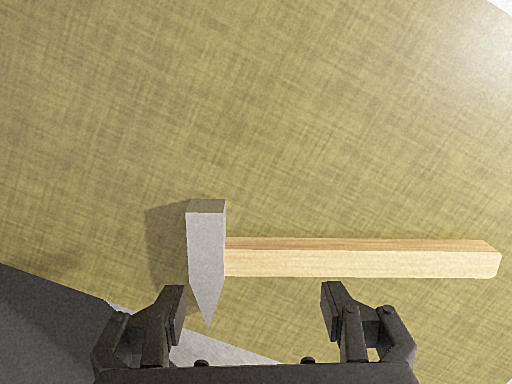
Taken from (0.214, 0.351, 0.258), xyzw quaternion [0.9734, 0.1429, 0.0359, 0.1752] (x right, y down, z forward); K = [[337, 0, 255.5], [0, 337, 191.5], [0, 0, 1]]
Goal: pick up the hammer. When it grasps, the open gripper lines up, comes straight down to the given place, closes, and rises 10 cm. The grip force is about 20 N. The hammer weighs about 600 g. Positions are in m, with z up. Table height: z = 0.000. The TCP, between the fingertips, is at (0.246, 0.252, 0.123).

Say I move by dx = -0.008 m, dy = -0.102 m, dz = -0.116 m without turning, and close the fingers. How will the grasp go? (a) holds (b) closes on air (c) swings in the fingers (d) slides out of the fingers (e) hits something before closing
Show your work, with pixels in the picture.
Open fingertips: (174, 302) and (246, 300)
Their height above the table: 0.008 m
Way in: clear.
The fingers overlap it by 0.020 m from their tips.
Width at the pads: 0.011 m
Once gripped, the pads press on it about 15° from head-on.
Weight: about 600 g
Center of mass: (226, 254), 0.055 m horizontally from the middle of where it's gripped
That's more twist than the pads can resist.
Answer: c
